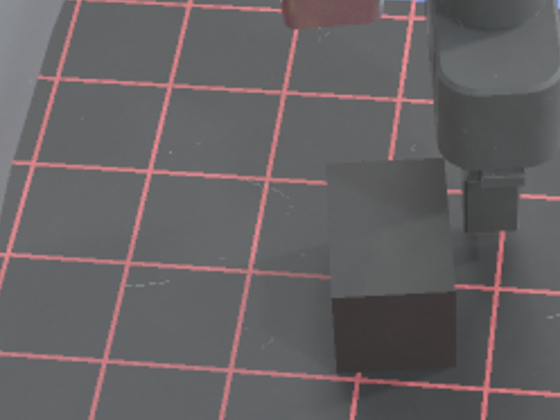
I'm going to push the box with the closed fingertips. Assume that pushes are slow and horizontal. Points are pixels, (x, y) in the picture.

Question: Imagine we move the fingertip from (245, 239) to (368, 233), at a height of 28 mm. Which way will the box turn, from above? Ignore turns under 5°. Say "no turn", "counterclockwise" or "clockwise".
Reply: clockwise
